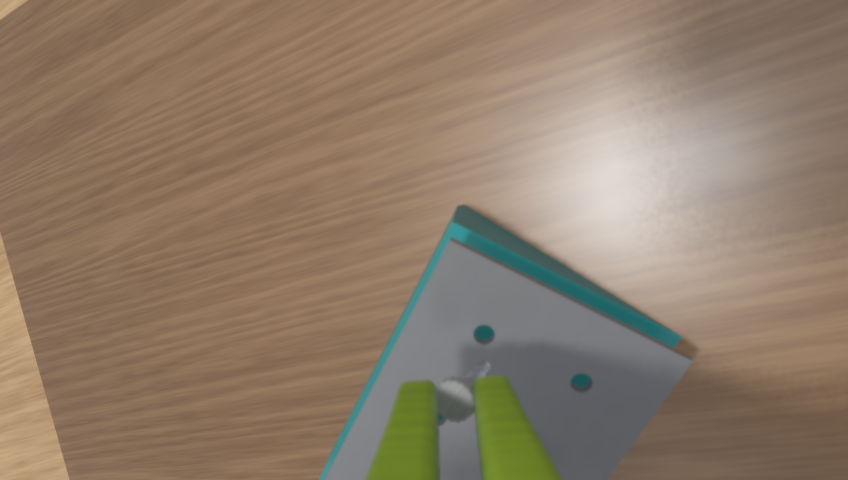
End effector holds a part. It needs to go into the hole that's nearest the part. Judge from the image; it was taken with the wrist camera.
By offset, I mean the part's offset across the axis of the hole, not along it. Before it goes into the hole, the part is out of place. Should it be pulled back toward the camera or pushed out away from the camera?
Pulled back
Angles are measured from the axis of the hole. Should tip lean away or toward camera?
toward
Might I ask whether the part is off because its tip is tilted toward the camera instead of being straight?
No
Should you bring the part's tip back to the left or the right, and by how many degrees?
The left, 16°
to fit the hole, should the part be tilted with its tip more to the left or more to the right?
left
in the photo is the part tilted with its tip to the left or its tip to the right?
right
